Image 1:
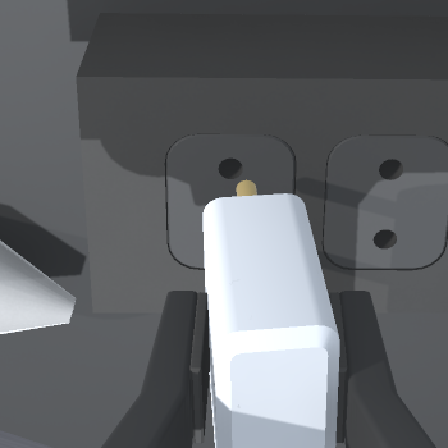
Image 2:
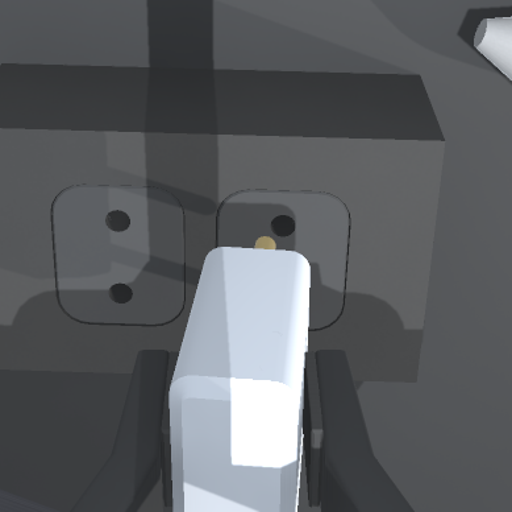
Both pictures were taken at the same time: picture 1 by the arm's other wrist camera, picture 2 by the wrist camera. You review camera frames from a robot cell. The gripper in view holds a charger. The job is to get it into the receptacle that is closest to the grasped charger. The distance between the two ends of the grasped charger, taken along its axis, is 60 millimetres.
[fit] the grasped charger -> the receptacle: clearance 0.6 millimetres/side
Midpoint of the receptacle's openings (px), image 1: x=230, y=204
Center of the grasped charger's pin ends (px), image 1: x=246, y=223
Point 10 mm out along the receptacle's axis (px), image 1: x=229, y=229
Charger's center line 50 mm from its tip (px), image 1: x=272, y=389
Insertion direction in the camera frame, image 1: [-0.02, -0.42, 0.91]
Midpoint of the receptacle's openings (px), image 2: x=281, y=262
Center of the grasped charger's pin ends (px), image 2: x=265, y=282
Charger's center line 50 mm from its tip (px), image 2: x=238, y=446
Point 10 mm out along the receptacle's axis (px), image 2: x=282, y=288
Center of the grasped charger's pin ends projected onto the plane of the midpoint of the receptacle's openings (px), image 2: x=265, y=262
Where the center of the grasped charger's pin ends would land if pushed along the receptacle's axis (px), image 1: x=246, y=204
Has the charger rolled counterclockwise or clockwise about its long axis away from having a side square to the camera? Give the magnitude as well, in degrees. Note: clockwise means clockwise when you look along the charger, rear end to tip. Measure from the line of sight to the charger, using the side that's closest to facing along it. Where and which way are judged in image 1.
Clockwise, 7 degrees
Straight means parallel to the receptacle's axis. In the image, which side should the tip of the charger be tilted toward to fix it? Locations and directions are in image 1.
Right
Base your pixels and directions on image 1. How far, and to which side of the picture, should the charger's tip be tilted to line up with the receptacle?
5° to the right
